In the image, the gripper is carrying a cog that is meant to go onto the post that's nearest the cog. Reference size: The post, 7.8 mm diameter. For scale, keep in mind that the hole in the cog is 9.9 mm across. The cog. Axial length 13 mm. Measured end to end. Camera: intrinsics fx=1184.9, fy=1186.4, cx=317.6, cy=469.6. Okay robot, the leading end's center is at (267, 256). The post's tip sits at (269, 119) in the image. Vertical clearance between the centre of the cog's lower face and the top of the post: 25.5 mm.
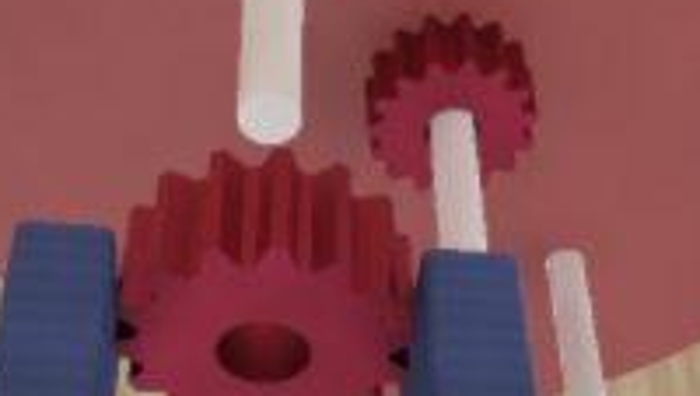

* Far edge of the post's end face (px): (268, 143)
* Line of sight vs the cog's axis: 47 degrees
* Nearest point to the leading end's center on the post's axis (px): (265, 275)
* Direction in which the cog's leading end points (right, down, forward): [0.01, -0.84, 0.55]
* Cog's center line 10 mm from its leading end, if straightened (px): (266, 328)
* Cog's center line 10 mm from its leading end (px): (264, 328)
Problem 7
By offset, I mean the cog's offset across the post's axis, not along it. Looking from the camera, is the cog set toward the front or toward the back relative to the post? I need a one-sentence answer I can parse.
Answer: It is set toward the front.
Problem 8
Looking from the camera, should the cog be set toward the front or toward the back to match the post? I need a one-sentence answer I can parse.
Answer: It should be set toward the back.
